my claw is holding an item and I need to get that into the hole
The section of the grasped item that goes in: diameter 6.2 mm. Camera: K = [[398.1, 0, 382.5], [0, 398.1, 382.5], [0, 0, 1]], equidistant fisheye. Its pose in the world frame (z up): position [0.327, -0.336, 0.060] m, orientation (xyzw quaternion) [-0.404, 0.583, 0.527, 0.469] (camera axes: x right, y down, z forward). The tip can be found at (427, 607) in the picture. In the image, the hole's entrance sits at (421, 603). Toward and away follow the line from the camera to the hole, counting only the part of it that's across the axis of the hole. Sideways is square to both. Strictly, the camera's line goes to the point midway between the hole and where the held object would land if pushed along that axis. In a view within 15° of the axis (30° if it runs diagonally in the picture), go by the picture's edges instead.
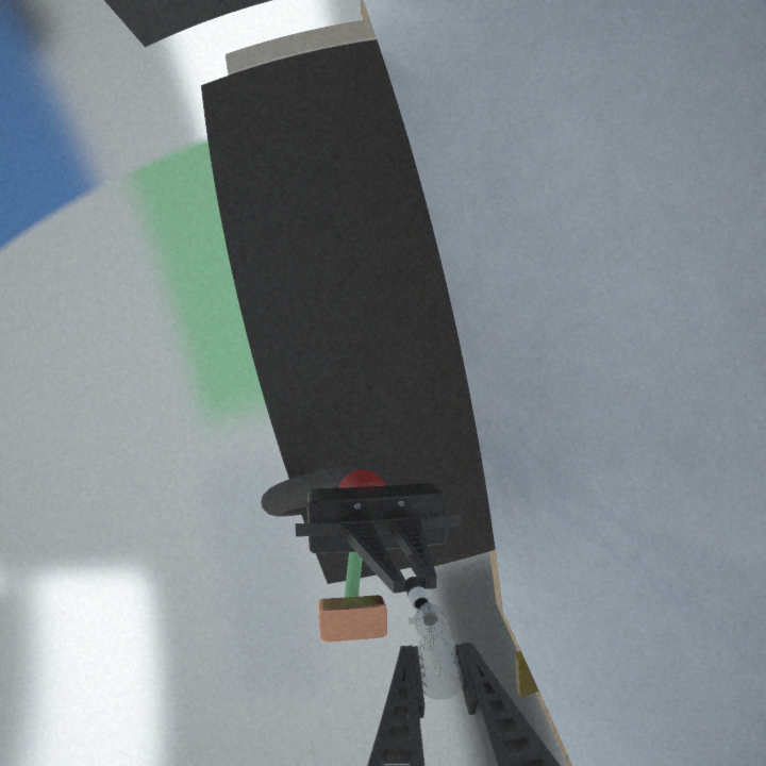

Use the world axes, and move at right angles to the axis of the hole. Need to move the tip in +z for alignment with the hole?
yes
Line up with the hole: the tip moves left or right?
left
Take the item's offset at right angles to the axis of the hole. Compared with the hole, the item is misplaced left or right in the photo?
Right
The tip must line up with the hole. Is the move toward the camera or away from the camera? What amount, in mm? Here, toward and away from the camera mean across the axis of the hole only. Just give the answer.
0.9 mm toward
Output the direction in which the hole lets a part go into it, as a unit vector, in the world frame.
[0.10, 0.99, 0.11]
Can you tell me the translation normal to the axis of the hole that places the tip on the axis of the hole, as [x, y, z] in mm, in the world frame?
[0.5, -0.3, 2.2]
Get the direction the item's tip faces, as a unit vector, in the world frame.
[0.12, 0.99, -0.01]
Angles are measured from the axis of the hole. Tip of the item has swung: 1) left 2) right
2
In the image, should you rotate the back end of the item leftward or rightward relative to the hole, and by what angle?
Rightward, 6.8°
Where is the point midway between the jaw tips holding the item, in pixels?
(436, 651)
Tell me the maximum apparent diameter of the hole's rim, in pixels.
15
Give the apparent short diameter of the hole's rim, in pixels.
12
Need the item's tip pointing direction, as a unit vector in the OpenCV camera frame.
[0.00, 0.00, 1.00]
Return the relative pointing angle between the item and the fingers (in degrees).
0.0
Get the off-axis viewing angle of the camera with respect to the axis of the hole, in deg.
31.1
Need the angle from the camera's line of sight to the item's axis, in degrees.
32.8
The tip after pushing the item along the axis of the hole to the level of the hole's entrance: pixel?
(425, 603)
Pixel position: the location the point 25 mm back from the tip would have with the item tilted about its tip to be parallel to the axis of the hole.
(440, 634)
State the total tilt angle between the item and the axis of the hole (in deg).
6.8
